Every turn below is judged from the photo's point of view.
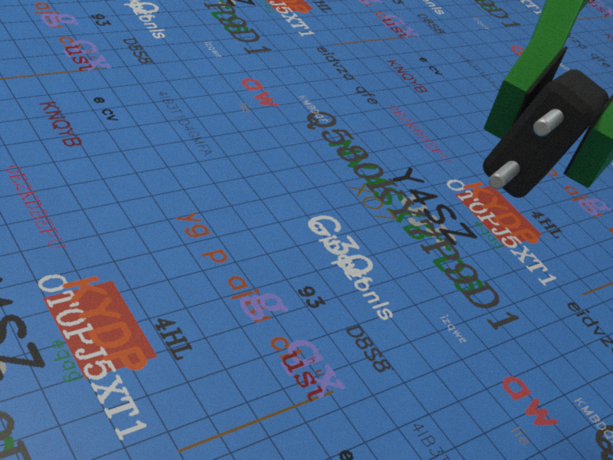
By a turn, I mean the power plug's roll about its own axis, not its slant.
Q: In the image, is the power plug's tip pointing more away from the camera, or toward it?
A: toward
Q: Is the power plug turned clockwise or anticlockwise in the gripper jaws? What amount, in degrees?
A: 10° clockwise
